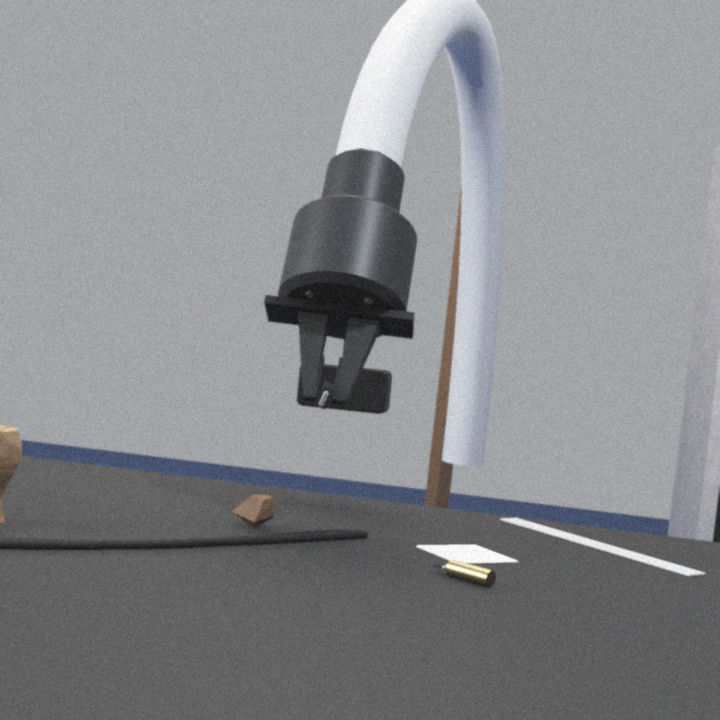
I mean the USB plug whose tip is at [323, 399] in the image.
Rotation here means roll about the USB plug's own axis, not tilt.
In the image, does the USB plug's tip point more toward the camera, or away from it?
toward
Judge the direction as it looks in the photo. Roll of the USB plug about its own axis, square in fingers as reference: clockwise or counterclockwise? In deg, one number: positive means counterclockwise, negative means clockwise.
-18.4
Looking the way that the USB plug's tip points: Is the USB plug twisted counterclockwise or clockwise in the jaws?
counterclockwise
